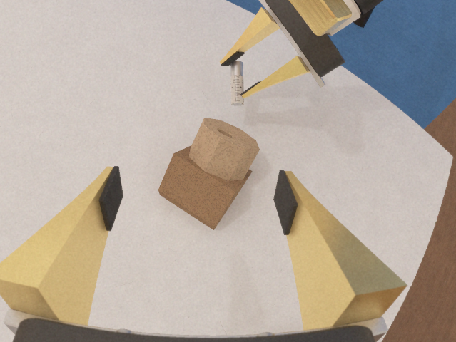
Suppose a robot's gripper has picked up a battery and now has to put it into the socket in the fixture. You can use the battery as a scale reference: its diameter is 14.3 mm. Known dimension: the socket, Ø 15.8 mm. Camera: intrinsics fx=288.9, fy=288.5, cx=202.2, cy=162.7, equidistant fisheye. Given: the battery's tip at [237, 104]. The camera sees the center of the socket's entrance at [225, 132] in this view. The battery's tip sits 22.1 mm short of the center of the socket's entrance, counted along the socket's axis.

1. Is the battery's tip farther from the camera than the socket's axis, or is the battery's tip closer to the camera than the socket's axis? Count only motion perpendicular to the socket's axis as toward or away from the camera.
farther
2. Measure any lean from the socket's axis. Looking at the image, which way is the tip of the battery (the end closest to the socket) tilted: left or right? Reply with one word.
right
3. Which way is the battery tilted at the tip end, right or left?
Right
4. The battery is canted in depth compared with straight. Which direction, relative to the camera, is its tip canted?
Toward the camera
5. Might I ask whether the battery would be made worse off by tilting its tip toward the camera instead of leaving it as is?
Yes
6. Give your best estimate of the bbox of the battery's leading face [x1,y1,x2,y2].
[231, 103, 243, 106]
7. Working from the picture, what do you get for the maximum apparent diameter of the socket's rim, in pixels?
16
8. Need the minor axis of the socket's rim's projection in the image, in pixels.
4
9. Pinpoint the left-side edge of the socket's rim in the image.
[218, 129]
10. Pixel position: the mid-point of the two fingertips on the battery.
[233, 79]
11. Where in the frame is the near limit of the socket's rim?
[224, 134]
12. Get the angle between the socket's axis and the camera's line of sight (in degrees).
74
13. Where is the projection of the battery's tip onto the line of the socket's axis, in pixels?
[235, 112]
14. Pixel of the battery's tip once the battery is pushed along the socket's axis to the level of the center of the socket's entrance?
[229, 121]
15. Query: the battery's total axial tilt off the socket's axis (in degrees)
35
